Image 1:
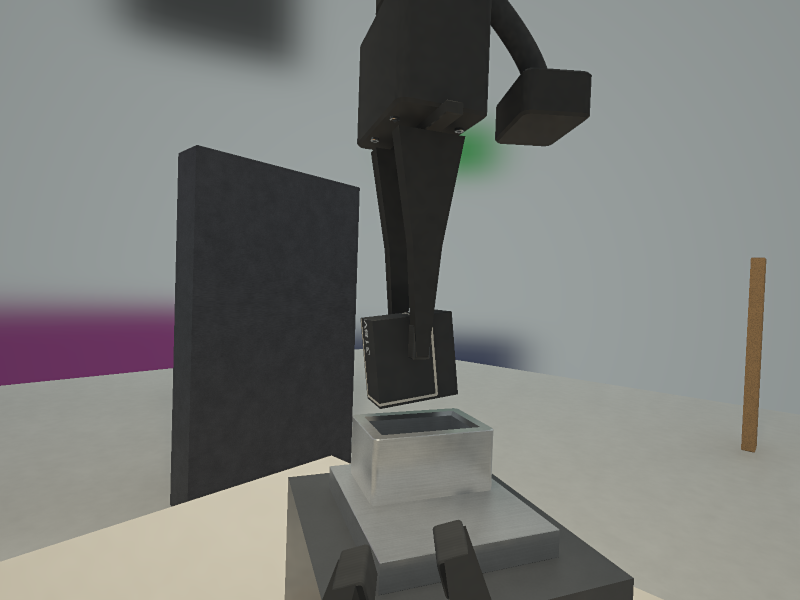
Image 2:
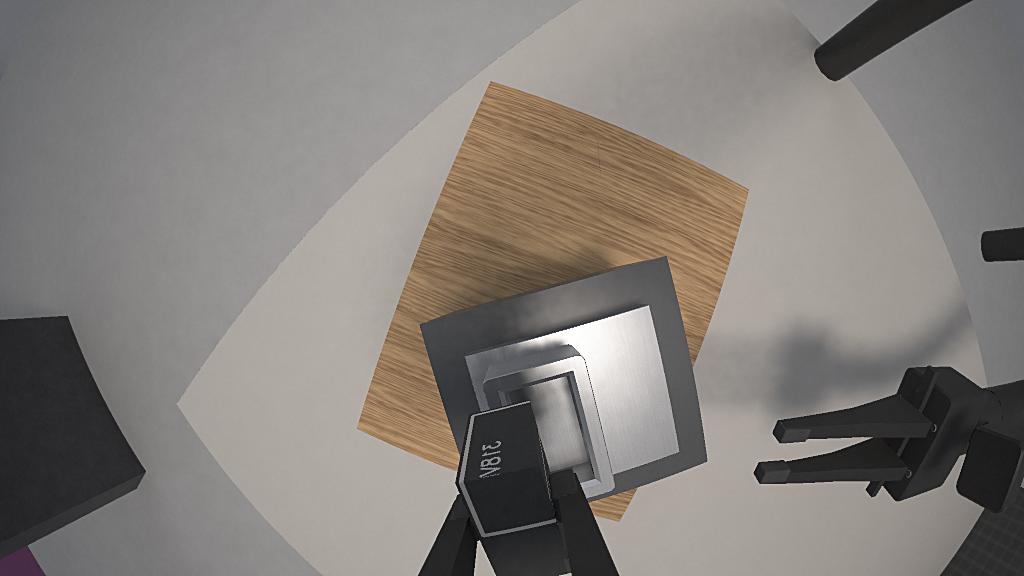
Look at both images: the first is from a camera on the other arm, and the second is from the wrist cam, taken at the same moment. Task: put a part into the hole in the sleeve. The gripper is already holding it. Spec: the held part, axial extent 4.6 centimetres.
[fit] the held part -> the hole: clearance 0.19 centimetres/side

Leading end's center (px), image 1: (412, 396)
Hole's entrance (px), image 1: (420, 421)
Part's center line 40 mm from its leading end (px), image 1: (406, 325)
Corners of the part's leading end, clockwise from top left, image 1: (367, 398), (439, 385), (458, 394), (379, 409)
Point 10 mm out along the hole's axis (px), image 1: (421, 403)
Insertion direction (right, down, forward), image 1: [-0.03, 1.00, 0.02]
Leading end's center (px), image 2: (515, 457)
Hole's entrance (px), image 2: (552, 440)
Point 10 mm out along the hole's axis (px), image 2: (554, 449)
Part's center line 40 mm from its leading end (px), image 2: (517, 521)
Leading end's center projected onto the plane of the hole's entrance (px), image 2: (515, 447)
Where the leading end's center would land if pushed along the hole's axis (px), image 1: (411, 413)
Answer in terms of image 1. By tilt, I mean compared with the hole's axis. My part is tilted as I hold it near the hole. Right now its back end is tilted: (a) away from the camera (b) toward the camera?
b
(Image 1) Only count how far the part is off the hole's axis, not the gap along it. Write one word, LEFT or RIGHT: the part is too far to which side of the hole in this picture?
LEFT
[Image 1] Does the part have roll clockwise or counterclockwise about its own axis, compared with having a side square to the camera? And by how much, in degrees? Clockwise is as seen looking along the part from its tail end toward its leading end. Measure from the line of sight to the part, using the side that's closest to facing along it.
Counterclockwise, 20.6°
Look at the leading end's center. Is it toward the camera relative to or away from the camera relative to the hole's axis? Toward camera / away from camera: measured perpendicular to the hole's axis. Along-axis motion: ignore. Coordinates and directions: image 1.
Away
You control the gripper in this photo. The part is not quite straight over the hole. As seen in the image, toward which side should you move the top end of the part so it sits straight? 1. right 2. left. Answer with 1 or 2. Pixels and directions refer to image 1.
1
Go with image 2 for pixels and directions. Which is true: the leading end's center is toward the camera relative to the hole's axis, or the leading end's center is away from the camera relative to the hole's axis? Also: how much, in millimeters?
Away, 1.7 mm
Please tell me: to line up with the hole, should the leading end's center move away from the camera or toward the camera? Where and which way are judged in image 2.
Toward
